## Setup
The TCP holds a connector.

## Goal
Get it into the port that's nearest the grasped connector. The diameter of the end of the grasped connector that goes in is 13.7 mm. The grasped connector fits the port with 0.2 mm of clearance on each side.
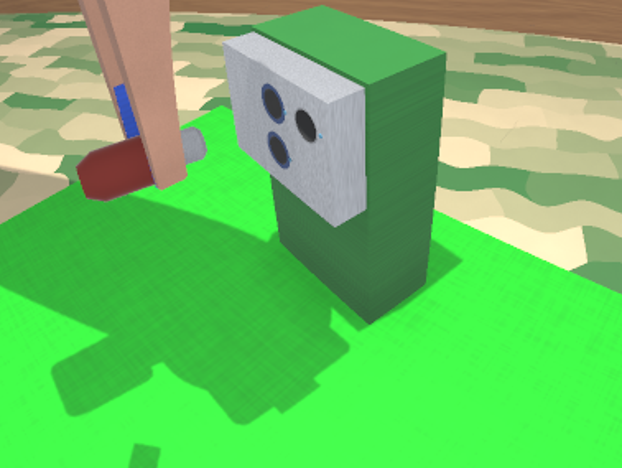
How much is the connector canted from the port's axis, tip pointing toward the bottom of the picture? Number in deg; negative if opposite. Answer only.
4
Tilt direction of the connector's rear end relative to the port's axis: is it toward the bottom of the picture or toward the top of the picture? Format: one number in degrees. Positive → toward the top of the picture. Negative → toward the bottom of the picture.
4
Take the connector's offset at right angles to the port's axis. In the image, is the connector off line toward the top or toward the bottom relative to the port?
Toward the bottom
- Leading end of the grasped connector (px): (202, 141)
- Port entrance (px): (272, 103)
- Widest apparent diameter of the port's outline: 32 px
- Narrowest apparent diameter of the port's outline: 14 px
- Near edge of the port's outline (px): (279, 101)
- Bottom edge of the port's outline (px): (278, 119)
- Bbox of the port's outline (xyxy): [264, 88, 281, 119]
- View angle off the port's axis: 64°
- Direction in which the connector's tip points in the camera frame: [0.84, -0.30, 0.46]
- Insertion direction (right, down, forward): [0.76, -0.35, 0.54]
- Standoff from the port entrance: 36 mm
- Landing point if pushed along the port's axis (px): (277, 110)
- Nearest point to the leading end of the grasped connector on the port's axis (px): (198, 134)
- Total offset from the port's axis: 4 mm
